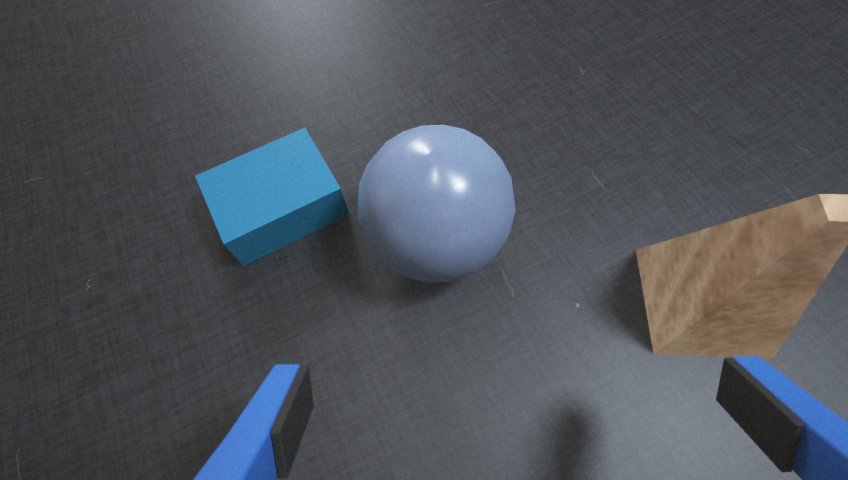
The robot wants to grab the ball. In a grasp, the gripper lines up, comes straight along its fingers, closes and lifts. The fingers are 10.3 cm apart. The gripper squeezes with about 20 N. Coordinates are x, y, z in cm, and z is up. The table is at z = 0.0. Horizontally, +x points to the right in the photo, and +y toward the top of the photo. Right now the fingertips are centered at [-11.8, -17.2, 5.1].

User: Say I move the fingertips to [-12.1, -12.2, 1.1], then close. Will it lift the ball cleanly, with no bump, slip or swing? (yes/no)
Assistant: no
